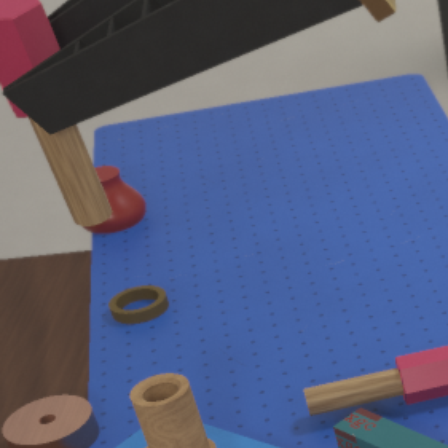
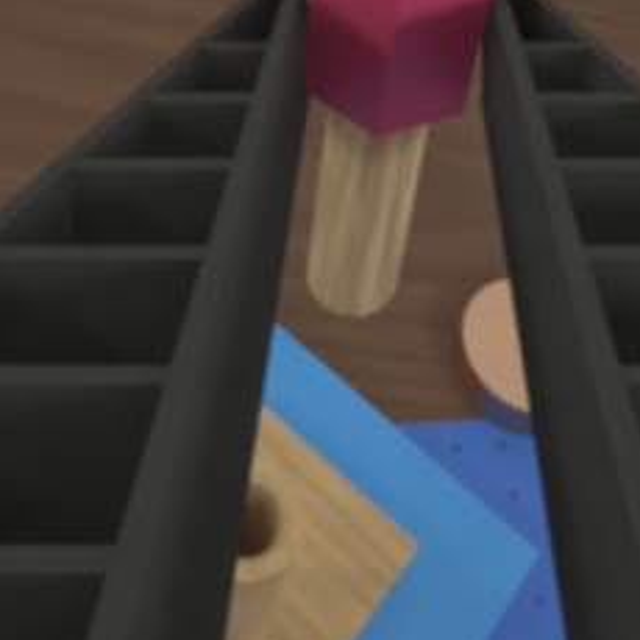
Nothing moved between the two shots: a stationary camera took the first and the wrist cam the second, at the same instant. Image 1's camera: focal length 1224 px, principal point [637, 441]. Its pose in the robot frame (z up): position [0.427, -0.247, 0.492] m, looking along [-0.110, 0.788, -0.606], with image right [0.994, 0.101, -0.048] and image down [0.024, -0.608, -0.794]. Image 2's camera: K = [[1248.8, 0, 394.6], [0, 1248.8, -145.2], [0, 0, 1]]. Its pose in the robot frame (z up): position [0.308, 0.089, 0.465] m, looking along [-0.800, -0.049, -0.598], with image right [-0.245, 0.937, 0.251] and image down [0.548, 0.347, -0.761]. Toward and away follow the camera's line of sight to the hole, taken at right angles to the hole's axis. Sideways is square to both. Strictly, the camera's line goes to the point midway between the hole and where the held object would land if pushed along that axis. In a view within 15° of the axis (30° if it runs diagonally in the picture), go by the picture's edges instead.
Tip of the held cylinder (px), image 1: [92, 215]
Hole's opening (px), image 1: [159, 389]
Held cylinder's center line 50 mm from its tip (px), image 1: [33, 75]
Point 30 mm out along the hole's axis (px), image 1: [134, 318]
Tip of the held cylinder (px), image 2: [351, 275]
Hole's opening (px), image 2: [246, 515]
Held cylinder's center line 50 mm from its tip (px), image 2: [395, 16]
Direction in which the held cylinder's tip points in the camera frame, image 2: [-0.12, 0.79, 0.60]
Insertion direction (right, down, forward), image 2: [-0.25, 0.76, 0.60]
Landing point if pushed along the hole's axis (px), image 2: [259, 501]
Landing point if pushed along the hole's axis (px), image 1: [153, 387]
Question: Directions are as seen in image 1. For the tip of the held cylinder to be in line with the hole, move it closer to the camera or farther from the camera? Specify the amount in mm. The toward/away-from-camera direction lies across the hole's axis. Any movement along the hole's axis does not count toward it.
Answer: Closer, 2.7 mm
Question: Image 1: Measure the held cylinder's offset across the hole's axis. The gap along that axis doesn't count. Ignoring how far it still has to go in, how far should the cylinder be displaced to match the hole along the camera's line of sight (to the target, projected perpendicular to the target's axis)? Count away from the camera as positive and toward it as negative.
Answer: -2.7 mm
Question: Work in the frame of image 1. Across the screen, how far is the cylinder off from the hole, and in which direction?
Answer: 1.8 mm to the left
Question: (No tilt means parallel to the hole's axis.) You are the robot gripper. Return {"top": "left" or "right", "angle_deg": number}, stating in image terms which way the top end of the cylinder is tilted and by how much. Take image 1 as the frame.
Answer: {"top": "left", "angle_deg": 3}
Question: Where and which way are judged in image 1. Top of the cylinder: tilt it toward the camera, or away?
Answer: Away
